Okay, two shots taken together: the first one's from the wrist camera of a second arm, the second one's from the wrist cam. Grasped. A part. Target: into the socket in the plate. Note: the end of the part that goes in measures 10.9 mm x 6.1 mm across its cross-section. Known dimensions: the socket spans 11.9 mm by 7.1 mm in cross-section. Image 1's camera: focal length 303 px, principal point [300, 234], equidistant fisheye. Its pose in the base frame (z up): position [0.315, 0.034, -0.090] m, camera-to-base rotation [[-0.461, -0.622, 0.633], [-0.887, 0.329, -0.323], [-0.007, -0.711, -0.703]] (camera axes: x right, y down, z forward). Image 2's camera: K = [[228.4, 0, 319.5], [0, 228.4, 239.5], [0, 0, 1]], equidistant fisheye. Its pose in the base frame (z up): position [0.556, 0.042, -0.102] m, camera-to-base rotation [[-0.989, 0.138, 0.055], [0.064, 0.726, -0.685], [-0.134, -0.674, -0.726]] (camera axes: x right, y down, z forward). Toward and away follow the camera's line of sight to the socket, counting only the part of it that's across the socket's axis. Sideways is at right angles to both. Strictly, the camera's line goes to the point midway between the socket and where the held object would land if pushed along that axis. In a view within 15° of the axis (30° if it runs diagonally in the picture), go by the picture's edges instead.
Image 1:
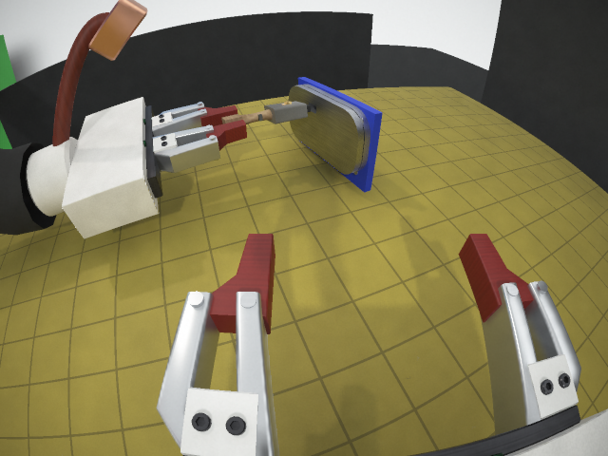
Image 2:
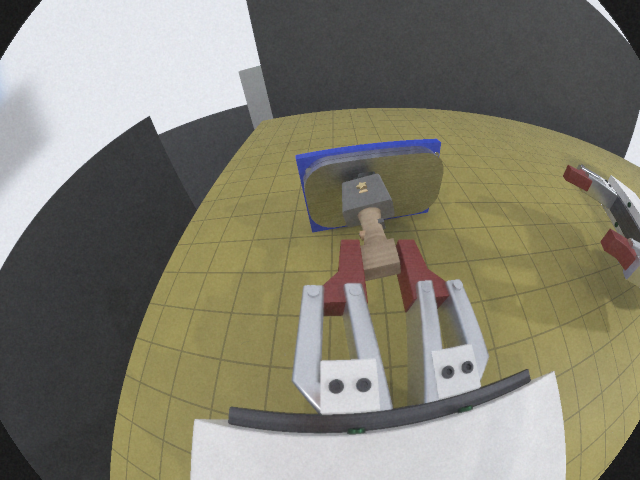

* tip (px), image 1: [307, 107]
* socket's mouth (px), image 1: [312, 108]
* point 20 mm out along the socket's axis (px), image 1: [291, 112]
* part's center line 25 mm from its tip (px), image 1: [280, 112]
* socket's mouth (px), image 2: [366, 176]
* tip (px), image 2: [360, 180]
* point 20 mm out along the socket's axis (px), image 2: [375, 193]
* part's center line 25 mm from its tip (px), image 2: [366, 203]
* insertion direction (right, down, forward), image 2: [-0.12, -0.72, 0.69]
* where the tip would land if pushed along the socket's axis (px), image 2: [360, 178]
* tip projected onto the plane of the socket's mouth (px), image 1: [309, 107]

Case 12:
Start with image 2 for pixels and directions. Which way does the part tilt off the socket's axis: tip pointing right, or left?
right

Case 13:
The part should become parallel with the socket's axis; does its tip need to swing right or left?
left

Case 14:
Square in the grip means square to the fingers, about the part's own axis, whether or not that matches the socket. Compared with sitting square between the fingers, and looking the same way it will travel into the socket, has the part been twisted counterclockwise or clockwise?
counterclockwise

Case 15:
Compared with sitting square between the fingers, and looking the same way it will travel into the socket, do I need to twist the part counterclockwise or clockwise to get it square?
clockwise

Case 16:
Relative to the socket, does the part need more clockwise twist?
Yes.

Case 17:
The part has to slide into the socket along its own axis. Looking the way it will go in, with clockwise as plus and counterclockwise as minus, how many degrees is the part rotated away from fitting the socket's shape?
-12°
